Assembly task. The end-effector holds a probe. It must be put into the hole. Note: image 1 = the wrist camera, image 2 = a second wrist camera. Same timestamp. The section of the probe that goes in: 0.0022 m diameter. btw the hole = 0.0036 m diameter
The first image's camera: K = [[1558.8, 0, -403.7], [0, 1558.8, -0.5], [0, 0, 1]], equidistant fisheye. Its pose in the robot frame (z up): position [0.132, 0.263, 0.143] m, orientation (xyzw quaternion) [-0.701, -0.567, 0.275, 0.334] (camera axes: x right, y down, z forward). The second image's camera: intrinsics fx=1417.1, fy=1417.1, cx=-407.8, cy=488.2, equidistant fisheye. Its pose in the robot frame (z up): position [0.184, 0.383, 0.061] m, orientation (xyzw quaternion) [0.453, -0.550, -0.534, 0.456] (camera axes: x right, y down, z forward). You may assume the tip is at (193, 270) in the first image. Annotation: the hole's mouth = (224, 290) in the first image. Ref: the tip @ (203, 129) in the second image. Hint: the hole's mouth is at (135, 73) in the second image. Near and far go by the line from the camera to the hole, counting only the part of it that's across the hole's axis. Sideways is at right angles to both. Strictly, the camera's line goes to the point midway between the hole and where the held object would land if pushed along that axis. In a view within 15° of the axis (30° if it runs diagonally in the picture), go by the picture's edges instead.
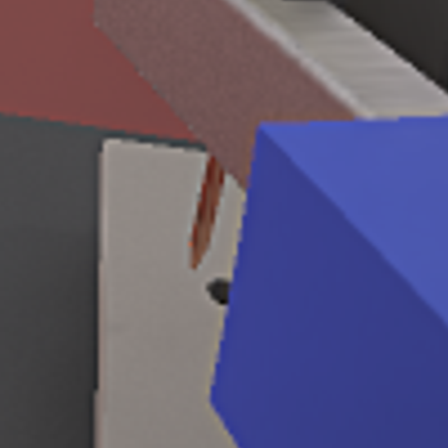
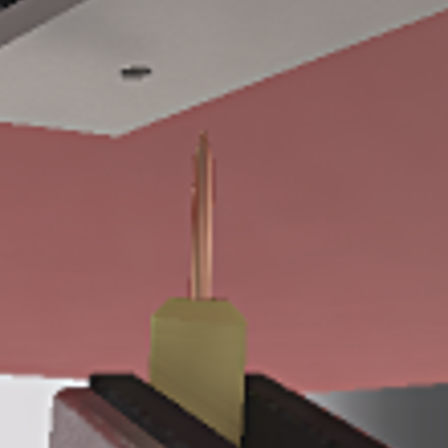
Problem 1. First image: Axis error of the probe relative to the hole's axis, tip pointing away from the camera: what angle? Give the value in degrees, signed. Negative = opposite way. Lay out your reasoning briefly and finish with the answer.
If it were straight, the probe would be seen about 45° from end-on
It's seen about 56° from end-on
Its tail end leans 56 - 45 = 11° farther from the camera, so its tip points closer to the camera
Final answer: -11
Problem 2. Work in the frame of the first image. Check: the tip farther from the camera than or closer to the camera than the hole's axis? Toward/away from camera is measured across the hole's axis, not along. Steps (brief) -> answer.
The first image: tip at (193, 270), hole at (224, 290)
The second image: tip at (203, 129), hole at (135, 73)
Let g be the gap along the axis, d the offset away from the first image's camera, and s the offset to the right in the first image
s ≈ -4.1 mm
In the first image it looks 0.7 mm out along the axis: 0.71 g + 0.71 d + 0.01 s = 0.7
In the second image it looks 6.5 mm across the axis (right is positive): -0.84 d - 0.55 s = 6.5
Solving: g = 6.1 mm, d = -5.1 mm
Final answer: Closer
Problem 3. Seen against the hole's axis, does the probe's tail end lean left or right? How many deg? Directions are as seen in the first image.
7° left
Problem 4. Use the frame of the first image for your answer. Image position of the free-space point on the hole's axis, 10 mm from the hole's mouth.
(249, 228)
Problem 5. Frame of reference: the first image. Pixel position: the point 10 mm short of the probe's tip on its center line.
(211, 190)
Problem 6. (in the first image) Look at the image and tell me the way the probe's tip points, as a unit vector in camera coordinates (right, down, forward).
[0.01, 0.90, 0.44]
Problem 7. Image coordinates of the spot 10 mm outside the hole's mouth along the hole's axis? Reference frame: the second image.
(144, 167)
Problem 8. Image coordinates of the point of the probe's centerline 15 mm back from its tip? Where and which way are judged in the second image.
(200, 276)
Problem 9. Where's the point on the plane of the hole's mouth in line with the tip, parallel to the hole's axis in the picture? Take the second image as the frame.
(197, 71)
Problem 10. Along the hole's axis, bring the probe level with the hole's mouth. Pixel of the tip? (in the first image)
(178, 308)
